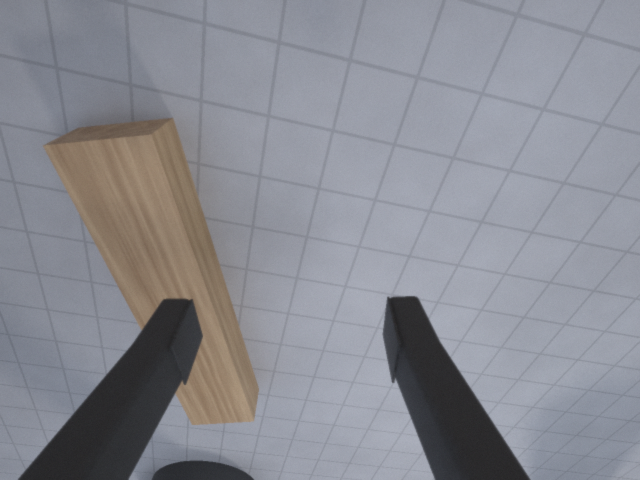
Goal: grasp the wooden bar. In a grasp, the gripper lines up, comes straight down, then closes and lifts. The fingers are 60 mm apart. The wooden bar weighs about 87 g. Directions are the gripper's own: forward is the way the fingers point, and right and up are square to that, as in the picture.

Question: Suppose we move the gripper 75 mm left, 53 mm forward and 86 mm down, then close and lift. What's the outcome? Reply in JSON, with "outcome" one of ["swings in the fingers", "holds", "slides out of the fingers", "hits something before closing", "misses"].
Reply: {"outcome": "hits something before closing"}

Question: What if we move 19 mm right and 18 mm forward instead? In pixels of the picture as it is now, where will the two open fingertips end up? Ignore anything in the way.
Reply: (263, 281) and (427, 279)

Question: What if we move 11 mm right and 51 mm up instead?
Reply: (199, 166) and (446, 163)

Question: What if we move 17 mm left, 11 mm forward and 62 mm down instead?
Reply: (194, 399) and (329, 398)
